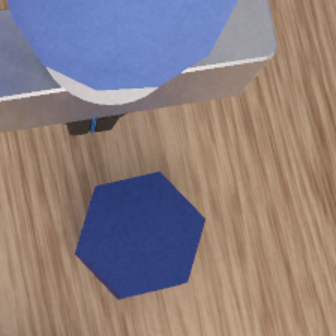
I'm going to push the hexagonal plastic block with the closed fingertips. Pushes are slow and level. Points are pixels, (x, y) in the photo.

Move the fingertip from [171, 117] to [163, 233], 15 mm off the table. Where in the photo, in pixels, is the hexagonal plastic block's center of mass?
[138, 237]

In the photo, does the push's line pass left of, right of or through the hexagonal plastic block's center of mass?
Right of it

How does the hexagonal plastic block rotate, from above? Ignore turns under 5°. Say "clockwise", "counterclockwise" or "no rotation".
clockwise
